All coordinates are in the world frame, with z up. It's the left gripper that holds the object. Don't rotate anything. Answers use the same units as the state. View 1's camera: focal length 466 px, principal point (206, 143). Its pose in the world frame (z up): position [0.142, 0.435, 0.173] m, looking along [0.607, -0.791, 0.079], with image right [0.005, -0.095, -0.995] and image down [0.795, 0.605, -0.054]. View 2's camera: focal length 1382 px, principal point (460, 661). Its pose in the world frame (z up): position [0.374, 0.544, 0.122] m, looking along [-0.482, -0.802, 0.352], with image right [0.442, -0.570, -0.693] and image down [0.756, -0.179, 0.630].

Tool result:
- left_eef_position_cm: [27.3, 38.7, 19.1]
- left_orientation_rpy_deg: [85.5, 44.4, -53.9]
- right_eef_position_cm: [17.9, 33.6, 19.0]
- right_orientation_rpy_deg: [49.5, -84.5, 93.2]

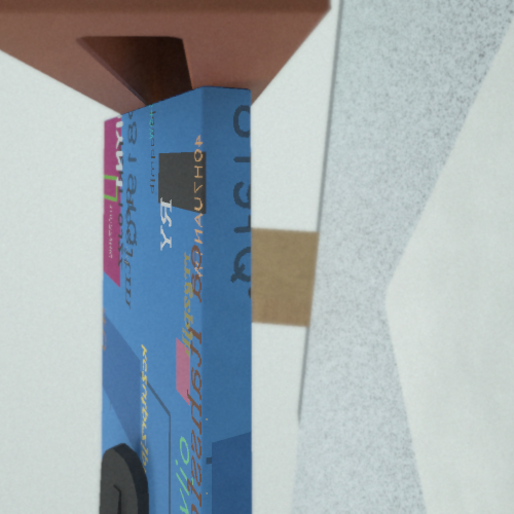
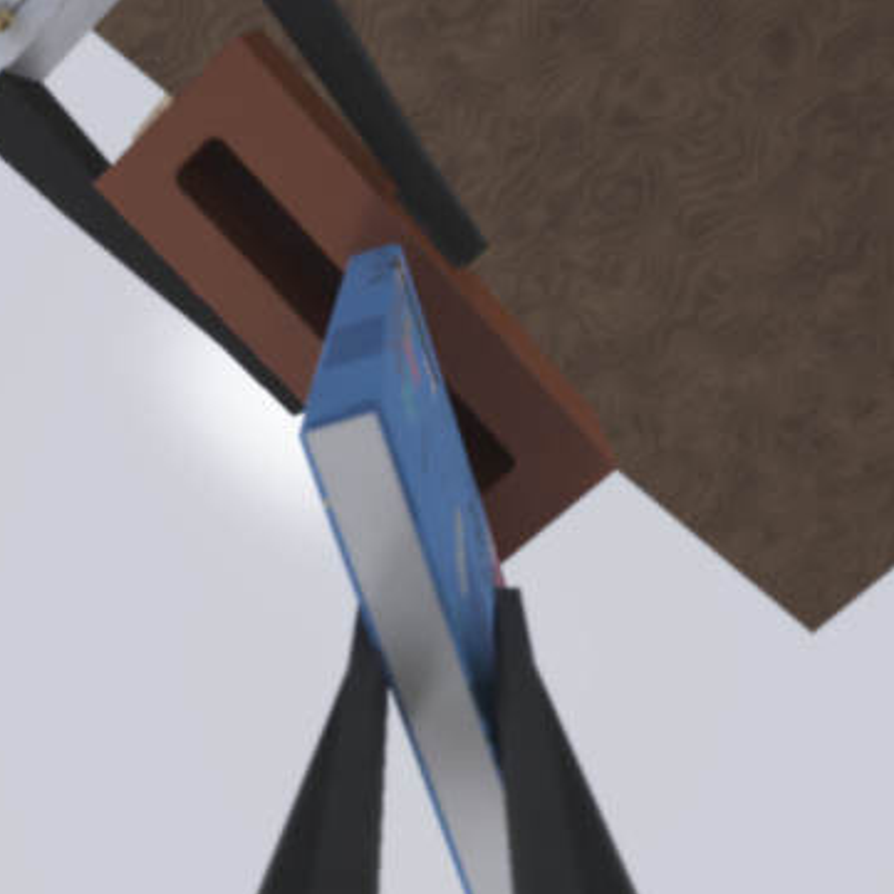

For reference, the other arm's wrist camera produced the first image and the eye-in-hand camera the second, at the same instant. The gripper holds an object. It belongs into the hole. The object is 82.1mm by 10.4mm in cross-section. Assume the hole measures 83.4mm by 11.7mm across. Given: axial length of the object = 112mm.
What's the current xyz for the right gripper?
[17.9, 33.6, 19.0]
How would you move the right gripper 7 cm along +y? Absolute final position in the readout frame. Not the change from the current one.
[17.9, 40.6, 19.0]
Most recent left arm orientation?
[85.5, 44.4, -53.9]
